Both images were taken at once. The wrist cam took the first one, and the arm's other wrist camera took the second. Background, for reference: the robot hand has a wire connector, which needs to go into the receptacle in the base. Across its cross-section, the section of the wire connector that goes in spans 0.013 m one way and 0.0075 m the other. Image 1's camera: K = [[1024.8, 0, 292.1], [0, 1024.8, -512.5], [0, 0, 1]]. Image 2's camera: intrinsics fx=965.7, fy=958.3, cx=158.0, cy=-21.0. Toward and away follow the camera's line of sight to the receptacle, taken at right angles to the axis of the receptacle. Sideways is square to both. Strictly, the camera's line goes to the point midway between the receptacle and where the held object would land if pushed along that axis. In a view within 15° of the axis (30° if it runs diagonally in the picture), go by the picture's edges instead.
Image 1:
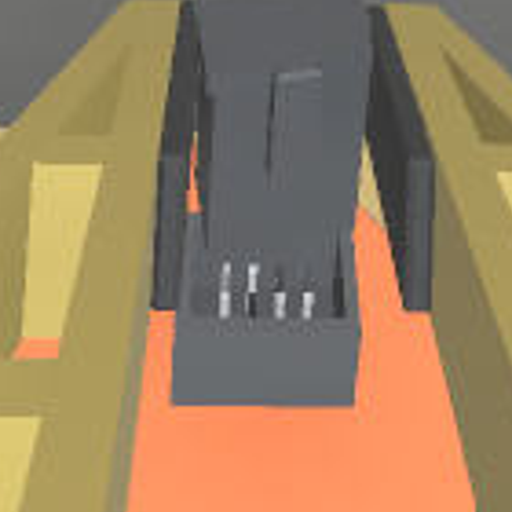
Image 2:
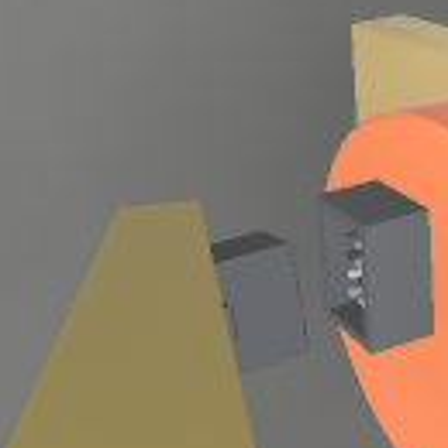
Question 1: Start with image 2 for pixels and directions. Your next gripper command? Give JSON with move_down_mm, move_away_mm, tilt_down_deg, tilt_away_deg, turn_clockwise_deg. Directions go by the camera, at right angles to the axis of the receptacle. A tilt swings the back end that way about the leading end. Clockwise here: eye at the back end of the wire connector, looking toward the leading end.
{"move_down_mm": 0.0, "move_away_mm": 0.0, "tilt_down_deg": 0, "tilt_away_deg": 0, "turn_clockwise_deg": 12}
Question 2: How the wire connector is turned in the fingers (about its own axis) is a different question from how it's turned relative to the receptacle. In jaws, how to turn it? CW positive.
+12°
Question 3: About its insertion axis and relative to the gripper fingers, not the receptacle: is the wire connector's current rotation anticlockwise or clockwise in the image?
anticlockwise
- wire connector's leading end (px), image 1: (272,205)
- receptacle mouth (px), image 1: (267,270)
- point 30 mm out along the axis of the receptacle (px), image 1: (289,0)
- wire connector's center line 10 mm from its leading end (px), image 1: (278,116)
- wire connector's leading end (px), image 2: (286,289)
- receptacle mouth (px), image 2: (343,272)
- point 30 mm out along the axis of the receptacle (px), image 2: (109,340)
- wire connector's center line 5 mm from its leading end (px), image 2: (248,300)
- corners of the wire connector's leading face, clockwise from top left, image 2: (263,230), (291,241), (311,352), (281,334)
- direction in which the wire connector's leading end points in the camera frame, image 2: [0.93, -0.16, 0.33]
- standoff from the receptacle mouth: 7.8 mm
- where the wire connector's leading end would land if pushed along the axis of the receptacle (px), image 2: (343,272)
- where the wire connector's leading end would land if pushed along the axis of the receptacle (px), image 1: (267,270)
